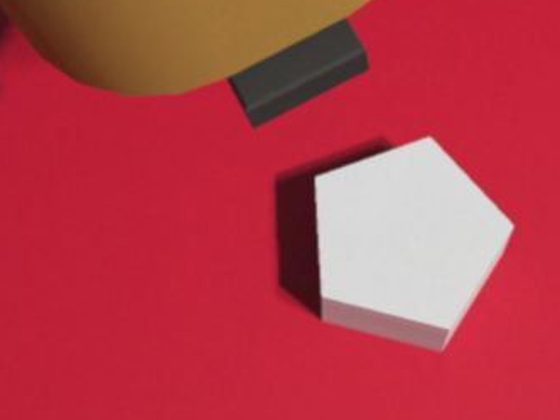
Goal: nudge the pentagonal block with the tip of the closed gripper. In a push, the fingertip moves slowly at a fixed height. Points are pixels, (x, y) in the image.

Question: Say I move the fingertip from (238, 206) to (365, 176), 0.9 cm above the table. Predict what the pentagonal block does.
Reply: It slides, and turns clockwise by about 30° (seen from above).
